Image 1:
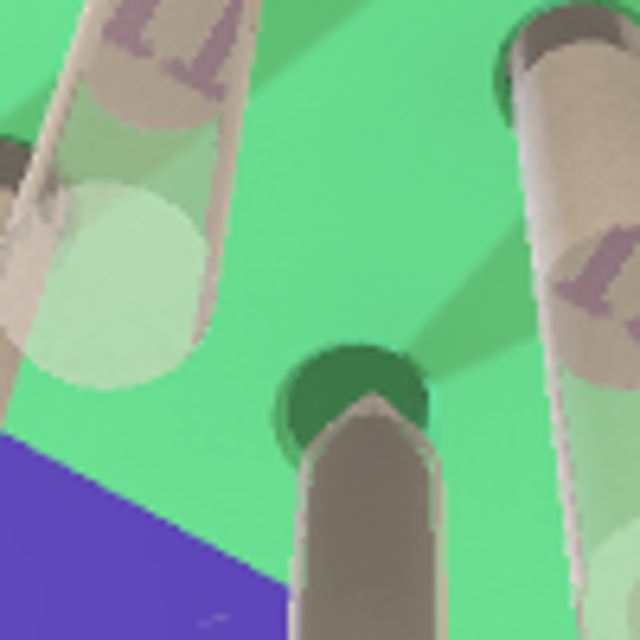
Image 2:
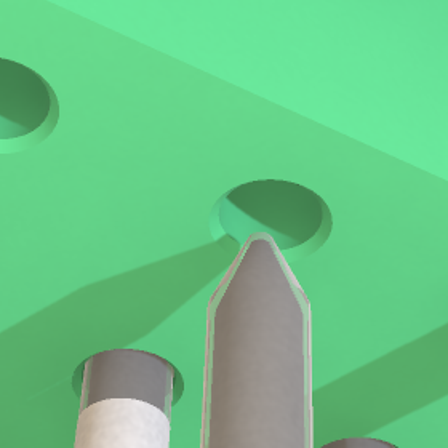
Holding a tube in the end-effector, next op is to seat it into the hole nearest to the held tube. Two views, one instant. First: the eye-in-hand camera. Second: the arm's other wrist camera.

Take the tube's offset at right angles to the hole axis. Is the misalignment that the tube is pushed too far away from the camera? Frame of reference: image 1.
No
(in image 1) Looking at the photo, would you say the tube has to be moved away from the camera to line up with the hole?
Yes
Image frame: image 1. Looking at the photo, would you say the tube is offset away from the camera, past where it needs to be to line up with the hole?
No
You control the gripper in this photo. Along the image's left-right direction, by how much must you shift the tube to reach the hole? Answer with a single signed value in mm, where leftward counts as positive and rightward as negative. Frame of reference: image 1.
+1 mm
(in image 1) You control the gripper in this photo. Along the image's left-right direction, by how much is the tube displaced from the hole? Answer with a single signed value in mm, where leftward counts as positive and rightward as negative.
-1 mm
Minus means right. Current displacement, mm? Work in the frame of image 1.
-1 mm
